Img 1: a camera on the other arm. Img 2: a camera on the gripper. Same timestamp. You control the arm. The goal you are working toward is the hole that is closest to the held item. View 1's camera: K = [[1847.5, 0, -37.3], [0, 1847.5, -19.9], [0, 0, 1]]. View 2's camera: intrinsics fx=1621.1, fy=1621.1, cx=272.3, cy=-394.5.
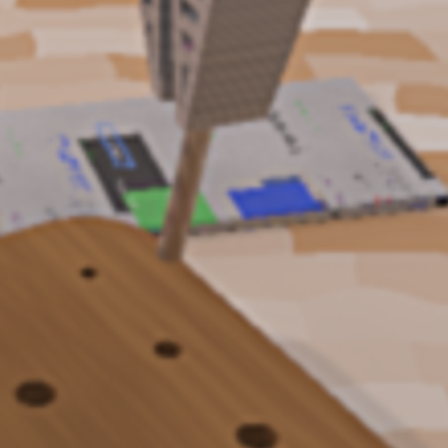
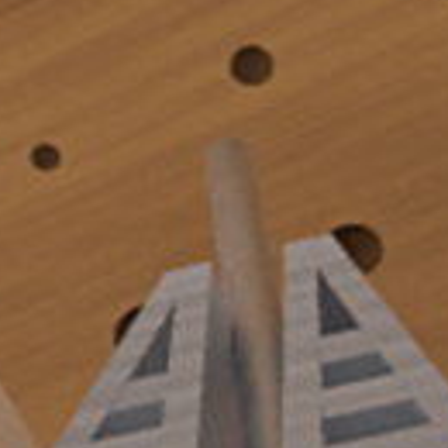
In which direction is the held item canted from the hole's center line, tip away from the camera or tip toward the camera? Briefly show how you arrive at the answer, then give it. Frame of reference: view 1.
Tip at (169, 257)
20 mm back along its center line: (194, 150)
If it were straight, that would be at (175, 142)
The difference has a component of 5.7 px toward the camera
At about 3.45 px/mm, that's 5.7 / 3.45 = 1.7 mm
Its rear end leans asin(1.7 / 20) = 5° that way, so its tip points away from the camera
Answer: Away

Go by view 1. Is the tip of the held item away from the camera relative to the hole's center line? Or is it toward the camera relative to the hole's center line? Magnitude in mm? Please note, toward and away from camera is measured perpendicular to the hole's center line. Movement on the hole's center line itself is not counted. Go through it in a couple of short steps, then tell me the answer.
View 1: tip at (169, 257), hole at (167, 349)
View 2: tip at (228, 155), hole at (251, 65)
Let g be the gap along the axis, d the offset away from view 1's camera, and s the offset to the right in view 1
s ≈ -0.6 mm
In view 1 it looks 13.6 mm out along the axis: 0.81 g + 0.59 d = 13.6
In view 2 it looks -1.9 mm across the axis (right is positive): -0.99 d + 0.13 s = -1.9
Solving: g = 15.4 mm, d = 1.8 mm
Answer: Away, 1.8 mm

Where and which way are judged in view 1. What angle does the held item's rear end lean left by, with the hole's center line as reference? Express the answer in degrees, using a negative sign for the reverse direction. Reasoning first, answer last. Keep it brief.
Tip at (169, 257)
20 mm back along its center line: (194, 150)
If it were straight, that would be at (175, 142)
The difference has a component of 18.9 px right
At about 6.93 px/mm, that's 18.9 / 6.93 = 2.7 mm
Its rear end leans asin(2.7 / 20) = 8° that way, so its tip points left
Answer: -8
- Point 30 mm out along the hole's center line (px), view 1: (177, 181)
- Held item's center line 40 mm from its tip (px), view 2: (273, 425)
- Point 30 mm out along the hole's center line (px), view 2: (246, 252)
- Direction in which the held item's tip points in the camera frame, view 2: [-0.10, -0.11, 0.99]
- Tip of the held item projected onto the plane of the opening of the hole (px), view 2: (232, 68)
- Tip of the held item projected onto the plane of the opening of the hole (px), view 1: (164, 342)

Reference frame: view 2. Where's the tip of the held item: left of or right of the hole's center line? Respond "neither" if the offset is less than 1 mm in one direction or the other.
Left

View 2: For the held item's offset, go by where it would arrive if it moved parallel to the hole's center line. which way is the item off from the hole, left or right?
left

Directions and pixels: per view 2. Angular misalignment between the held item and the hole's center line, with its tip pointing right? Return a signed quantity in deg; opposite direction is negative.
-6
